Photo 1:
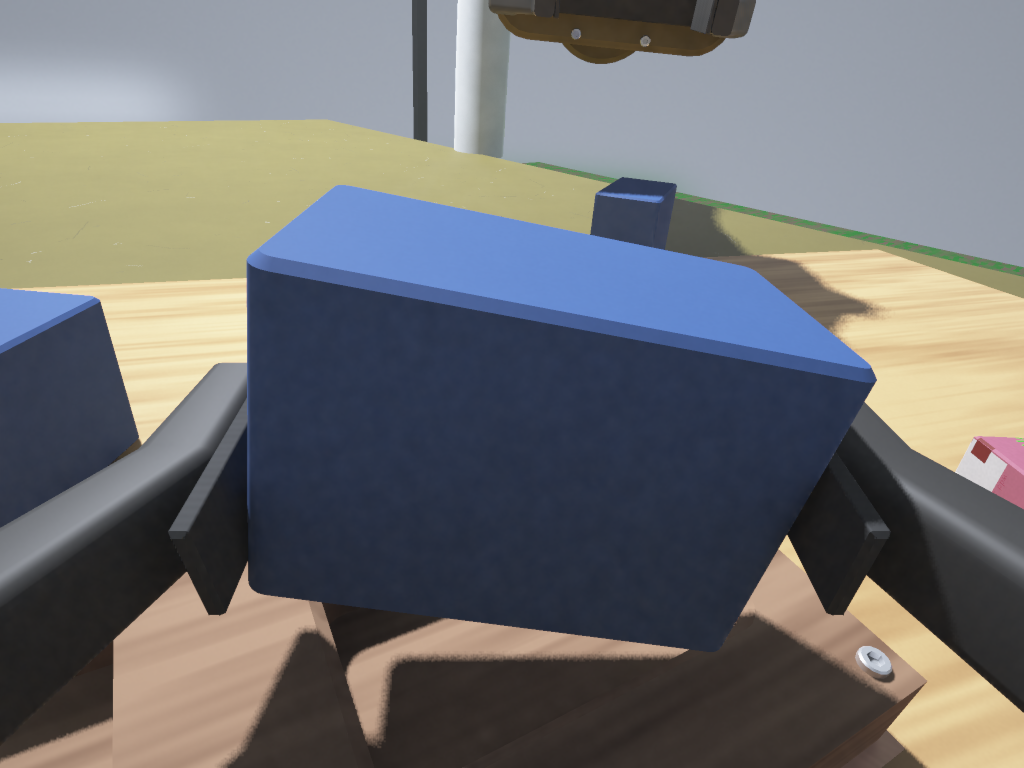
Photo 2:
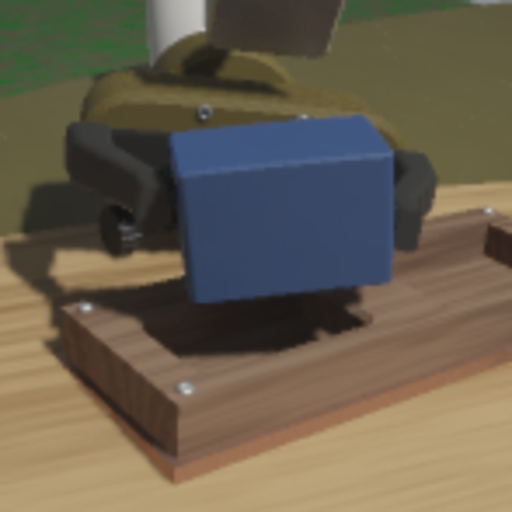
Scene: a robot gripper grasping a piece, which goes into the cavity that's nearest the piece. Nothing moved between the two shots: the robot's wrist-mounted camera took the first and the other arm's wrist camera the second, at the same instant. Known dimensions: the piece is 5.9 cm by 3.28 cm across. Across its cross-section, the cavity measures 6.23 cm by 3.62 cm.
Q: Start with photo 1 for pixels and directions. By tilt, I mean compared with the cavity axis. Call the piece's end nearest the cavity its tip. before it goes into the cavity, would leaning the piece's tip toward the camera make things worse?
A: yes
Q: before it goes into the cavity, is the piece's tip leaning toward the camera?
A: yes
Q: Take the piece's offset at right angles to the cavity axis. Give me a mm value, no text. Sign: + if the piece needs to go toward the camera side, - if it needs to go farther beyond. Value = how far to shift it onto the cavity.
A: -3.8
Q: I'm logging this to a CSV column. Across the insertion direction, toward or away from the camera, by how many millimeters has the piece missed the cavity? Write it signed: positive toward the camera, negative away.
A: 3.8
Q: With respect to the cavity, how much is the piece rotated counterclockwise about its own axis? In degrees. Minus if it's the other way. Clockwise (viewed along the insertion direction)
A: -28
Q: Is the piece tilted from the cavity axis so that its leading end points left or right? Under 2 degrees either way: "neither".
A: left
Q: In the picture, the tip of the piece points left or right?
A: left
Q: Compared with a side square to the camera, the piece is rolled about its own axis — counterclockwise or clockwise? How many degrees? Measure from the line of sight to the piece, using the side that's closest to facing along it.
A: counterclockwise, 10 degrees
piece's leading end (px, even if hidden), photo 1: (493, 533)
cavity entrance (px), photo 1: (535, 590)
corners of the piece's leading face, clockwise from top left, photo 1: (321, 440), (656, 493), (715, 651), (252, 592)
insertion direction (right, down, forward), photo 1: [-0.09, 0.84, 0.53]
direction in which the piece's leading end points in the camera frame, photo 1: [-0.20, 0.86, 0.47]
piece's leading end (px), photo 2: (284, 268)
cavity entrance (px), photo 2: (256, 319)
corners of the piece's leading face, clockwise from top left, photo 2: (184, 256), (365, 237), (390, 283), (193, 305)
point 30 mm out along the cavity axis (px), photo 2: (260, 226)
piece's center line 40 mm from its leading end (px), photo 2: (277, 143)
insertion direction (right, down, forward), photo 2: [0.00, 0.80, 0.61]
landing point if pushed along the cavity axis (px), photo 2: (281, 314)
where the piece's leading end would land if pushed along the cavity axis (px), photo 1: (485, 601)
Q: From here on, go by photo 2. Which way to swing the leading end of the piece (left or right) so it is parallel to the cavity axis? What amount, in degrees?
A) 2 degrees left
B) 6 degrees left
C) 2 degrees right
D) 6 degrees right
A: B
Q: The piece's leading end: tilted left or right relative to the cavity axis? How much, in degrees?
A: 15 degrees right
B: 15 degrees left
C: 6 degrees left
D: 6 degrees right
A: D
